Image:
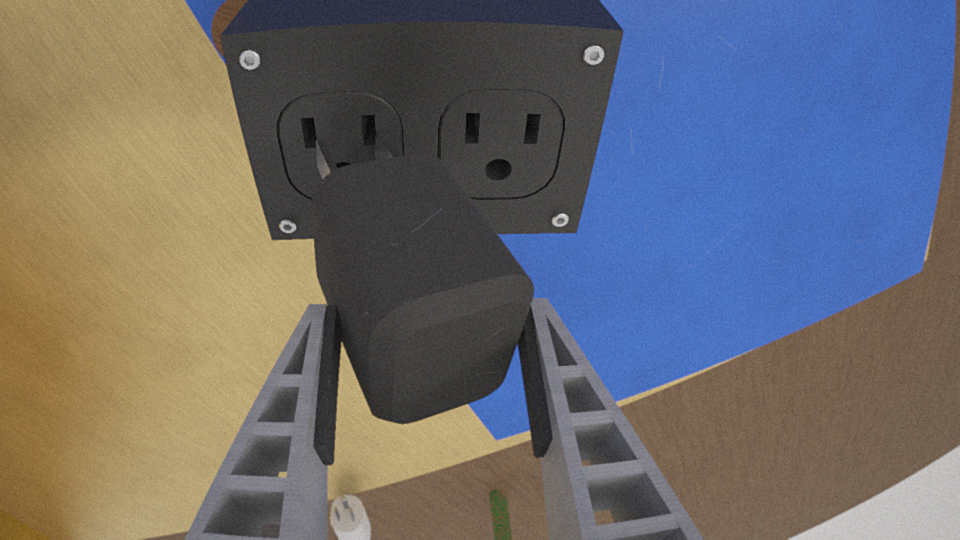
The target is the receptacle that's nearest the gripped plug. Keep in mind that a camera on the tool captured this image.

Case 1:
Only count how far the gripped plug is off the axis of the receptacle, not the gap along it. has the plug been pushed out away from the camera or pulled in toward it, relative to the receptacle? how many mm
pushed out away from the camera, 1.5 mm
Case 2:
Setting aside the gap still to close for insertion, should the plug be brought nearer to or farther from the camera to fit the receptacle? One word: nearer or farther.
nearer
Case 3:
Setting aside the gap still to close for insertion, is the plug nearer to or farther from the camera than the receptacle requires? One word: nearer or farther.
farther
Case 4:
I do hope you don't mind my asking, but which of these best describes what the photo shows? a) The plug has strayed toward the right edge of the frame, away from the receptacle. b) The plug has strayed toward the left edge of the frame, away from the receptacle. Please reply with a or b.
a
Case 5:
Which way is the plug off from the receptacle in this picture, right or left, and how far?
Right, 2.2 mm
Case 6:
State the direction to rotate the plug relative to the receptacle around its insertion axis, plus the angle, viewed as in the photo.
counterclockwise, 7°
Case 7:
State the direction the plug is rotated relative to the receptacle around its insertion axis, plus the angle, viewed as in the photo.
clockwise, 7°
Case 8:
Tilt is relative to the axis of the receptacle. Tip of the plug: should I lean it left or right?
Right.
